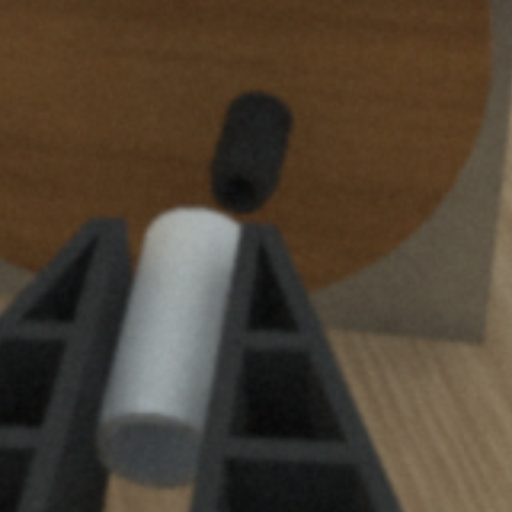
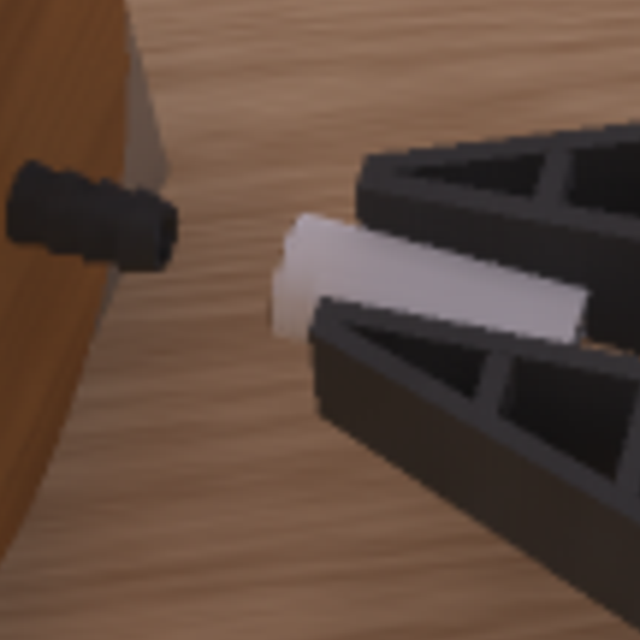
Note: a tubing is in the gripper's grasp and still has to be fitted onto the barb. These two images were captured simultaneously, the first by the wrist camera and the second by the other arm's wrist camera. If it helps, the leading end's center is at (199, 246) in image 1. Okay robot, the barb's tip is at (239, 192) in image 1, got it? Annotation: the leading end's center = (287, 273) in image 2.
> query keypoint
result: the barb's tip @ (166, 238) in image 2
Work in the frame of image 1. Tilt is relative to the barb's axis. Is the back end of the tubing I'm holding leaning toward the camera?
No.
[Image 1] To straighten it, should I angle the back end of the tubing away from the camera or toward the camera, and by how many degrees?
Toward the camera, 4.5 degrees
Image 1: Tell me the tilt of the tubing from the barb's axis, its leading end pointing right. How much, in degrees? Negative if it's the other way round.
-3.0
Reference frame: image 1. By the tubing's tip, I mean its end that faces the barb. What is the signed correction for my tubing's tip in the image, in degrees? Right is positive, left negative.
3.0°
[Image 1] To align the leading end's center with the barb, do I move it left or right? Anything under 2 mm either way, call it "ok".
Right
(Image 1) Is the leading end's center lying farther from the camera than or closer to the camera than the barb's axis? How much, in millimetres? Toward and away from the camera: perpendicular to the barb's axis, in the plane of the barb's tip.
2.2 mm closer
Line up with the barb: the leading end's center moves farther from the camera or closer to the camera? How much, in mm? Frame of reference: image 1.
2.2 mm farther
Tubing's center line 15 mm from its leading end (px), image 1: (177, 347)
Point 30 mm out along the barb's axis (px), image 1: (190, 366)
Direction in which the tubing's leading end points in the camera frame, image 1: [0.09, -0.67, 0.73]
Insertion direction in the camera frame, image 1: [0.13, -0.60, 0.79]
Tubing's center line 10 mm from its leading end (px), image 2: (387, 300)
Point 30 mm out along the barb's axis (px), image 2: (454, 312)
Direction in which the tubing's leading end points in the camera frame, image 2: [-0.96, -0.27, 0.05]
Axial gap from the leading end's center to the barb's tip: 13.9 mm
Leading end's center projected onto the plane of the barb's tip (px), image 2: (153, 239)
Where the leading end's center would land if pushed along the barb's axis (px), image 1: (221, 172)
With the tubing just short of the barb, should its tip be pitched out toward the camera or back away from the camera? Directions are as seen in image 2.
Back away from the camera
